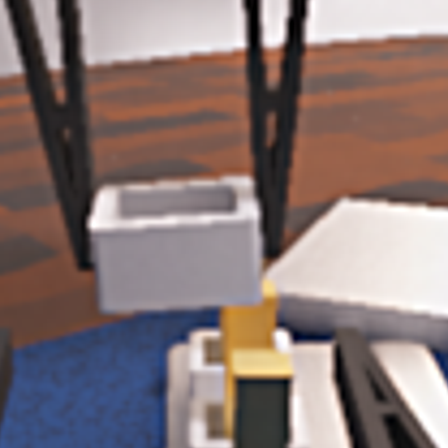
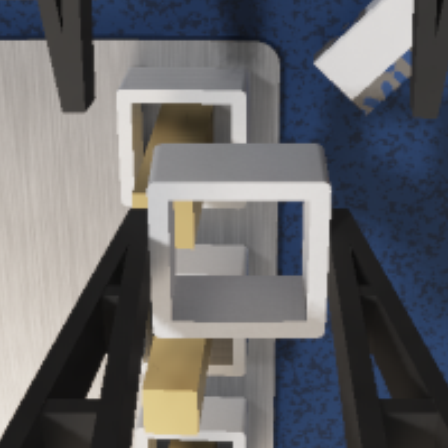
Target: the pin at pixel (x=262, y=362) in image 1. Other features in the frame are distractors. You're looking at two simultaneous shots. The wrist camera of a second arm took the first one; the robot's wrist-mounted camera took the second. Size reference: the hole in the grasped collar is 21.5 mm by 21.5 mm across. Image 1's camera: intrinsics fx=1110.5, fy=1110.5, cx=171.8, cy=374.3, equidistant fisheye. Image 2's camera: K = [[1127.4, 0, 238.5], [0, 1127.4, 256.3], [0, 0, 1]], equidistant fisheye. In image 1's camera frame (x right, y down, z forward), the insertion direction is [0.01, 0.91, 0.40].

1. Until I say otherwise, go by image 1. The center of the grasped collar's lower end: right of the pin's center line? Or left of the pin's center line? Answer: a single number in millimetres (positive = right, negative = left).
-15.2
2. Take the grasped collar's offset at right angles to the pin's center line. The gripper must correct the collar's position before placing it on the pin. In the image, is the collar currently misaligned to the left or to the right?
To the left
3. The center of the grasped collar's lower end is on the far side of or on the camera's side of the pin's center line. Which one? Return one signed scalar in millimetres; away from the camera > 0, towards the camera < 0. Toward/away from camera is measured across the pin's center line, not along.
-11.5
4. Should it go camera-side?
No.
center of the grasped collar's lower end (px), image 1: (181, 283)
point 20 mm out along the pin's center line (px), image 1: (264, 265)
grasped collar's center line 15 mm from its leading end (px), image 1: (175, 201)
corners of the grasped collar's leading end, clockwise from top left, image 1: (109, 264), (254, 255), (263, 304), (98, 315)
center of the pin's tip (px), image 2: (163, 221)
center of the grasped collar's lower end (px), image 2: (239, 219)
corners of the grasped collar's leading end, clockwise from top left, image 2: (153, 143), (324, 143), (318, 290), (159, 290)
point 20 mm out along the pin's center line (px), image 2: (149, 273)
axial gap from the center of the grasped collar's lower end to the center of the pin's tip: 20.4 mm
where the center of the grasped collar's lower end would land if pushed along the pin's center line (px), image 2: (245, 169)
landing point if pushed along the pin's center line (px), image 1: (182, 387)
